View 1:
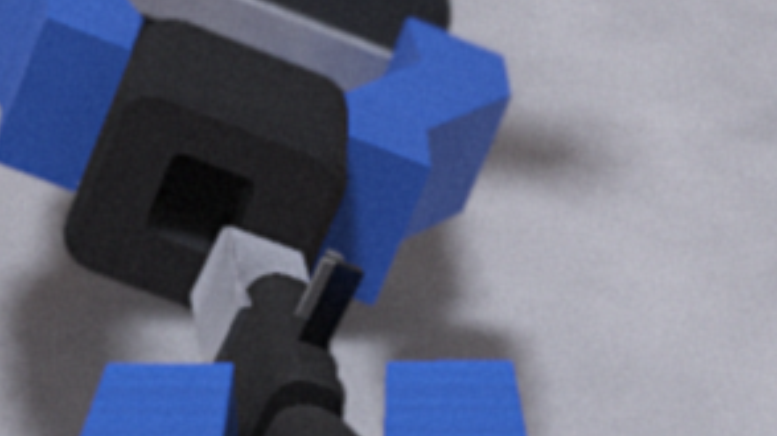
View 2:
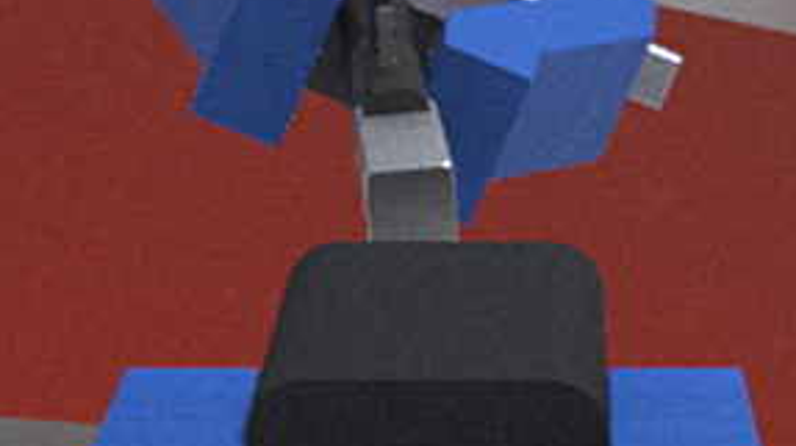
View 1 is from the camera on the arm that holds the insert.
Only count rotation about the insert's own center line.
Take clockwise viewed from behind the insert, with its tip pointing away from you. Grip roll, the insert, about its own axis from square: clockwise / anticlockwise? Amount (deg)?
27 degrees clockwise
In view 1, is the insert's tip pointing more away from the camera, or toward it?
Away
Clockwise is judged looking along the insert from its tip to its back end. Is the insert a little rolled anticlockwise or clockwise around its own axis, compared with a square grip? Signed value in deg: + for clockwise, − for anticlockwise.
-27
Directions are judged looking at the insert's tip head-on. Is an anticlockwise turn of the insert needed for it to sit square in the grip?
No
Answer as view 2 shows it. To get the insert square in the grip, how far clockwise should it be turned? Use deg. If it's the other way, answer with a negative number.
+27
